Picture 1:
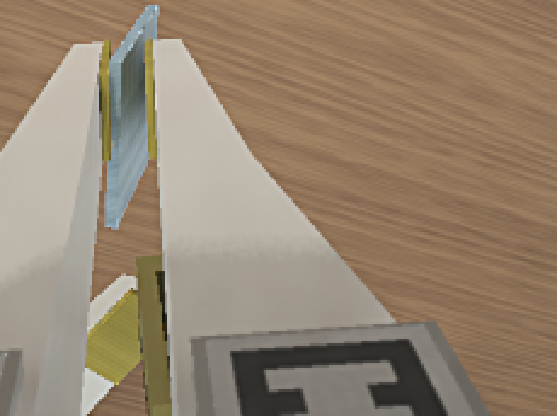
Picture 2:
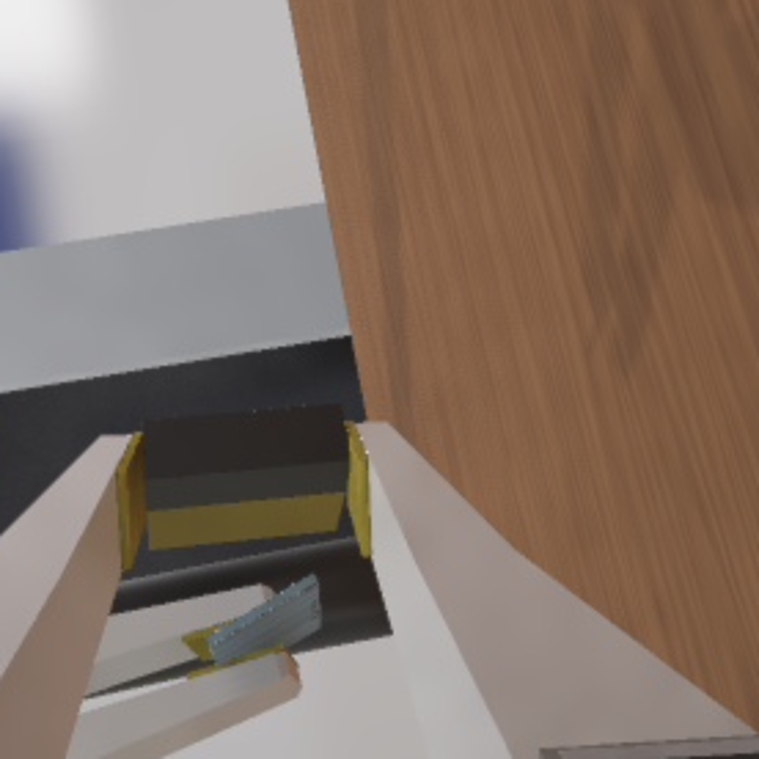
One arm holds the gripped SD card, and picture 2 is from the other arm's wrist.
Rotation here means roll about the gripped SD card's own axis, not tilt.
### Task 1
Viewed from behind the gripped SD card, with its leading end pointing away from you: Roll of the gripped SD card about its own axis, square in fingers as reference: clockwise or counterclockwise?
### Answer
clockwise
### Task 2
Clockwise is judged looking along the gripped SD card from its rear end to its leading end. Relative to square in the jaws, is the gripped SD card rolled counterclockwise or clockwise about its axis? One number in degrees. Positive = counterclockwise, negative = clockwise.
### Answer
-17
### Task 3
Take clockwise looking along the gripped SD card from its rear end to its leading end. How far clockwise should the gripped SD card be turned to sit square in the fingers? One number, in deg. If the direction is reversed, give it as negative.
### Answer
-17
